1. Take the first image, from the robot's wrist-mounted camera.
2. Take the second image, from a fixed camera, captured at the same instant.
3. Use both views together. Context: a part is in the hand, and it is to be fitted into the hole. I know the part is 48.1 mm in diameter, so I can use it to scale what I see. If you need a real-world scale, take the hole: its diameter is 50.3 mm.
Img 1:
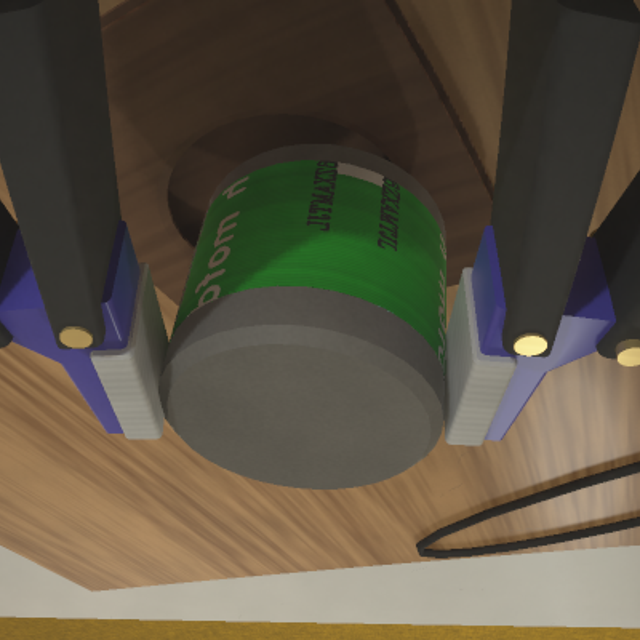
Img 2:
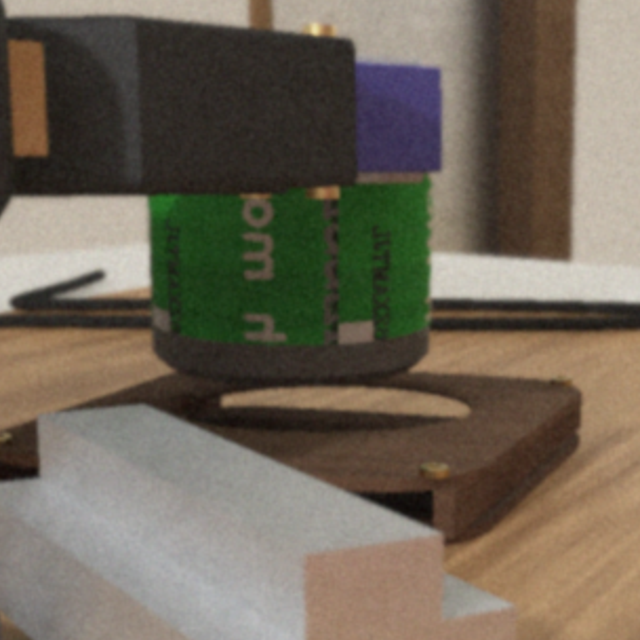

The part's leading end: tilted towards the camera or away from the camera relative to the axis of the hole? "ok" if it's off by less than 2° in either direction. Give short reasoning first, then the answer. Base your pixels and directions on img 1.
If it were straight, the part would be seen about 44° from end-on
It's seen about 43° from end-on
Its back end leans 44 - 43 = 1° towards the camera, so its leading end points away from the camera
Answer: ok

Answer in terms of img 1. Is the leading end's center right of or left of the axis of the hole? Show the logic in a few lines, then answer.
Leading end at [325, 231], hole at [286, 211]
Gap along the axis ≈ 6.6 mm
Pushed straight in, it lands at [327, 210]
Its miss has a component of 40.3 px right
Scale that way ≈ 4.85 px/mm
Offset = 40.3 / 4.85 = 8.3 mm
Answer: right

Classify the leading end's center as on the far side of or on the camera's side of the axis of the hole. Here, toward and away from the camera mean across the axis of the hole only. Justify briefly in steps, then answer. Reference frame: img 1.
Img 1: leading end at [325, 231], hole at [286, 211]
Img 2: leading end at [292, 358], hole at [326, 401]
Let g be the gap along the axis, d the offset away from img 1's camera, and s the offset to the right in img 1
s ≈ 8.3 mm
In img 1 it looks 3.4 mm out along the axis: 0.68 g + 0.73 d - 0.03 s = 3.4
In img 2 it looks 7.6 mm out along the axis: 0.98 g + 0.1 d + 0.14 s = 7.6
Solving: g = 6.7 mm, d = -1.2 mm
Answer: camera's side
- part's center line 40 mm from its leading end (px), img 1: [303, 386]
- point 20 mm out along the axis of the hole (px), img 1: [279, 279]
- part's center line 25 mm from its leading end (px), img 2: [291, 214]
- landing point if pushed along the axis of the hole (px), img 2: [292, 396]
